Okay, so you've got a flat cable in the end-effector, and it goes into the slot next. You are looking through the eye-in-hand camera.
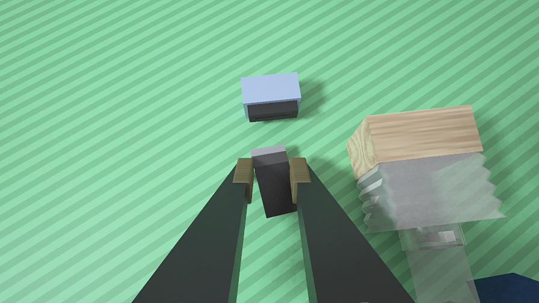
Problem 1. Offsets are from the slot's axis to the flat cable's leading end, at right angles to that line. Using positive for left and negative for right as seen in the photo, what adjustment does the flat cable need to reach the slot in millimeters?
-5.4 mm
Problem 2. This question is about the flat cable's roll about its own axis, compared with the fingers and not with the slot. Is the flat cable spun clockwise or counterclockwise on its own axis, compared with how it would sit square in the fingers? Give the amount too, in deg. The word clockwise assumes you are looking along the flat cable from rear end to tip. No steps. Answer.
clockwise, 13.1°
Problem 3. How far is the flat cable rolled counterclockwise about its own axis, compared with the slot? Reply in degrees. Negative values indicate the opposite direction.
-13.0
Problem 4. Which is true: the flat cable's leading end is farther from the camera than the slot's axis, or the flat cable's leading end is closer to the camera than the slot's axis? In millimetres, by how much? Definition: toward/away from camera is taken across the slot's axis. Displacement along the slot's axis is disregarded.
farther, 1.8 mm
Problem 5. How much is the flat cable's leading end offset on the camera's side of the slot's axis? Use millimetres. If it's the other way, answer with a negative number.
-1.8
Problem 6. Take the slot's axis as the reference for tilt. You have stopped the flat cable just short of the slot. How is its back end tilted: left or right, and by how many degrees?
Right, 8.0°
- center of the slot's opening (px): (273, 116)
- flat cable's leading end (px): (267, 147)
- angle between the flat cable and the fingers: 49.2°
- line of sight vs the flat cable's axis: 72.3°
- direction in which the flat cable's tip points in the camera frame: [-0.25, -0.93, 0.29]
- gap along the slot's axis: 16.3 mm
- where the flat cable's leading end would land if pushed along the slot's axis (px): (263, 119)
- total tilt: 8.0°
